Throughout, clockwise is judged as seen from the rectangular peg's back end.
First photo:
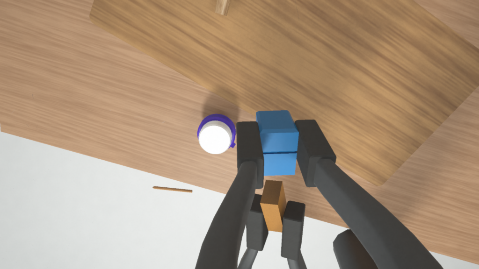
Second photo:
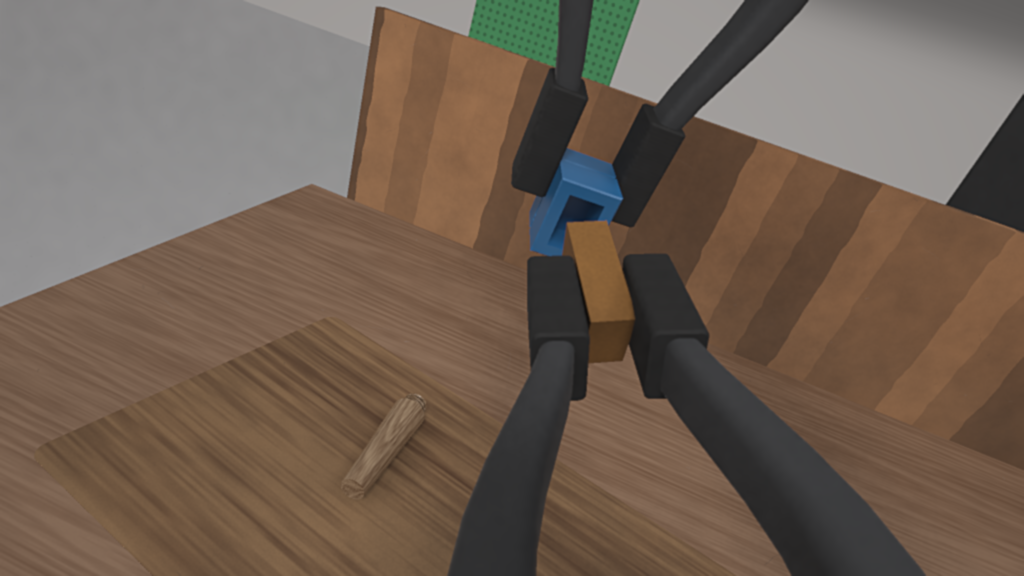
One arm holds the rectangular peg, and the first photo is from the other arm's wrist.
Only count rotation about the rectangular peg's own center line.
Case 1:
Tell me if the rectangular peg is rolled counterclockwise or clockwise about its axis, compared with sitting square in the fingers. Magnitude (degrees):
clockwise, 3 deg
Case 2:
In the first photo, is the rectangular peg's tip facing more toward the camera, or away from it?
toward
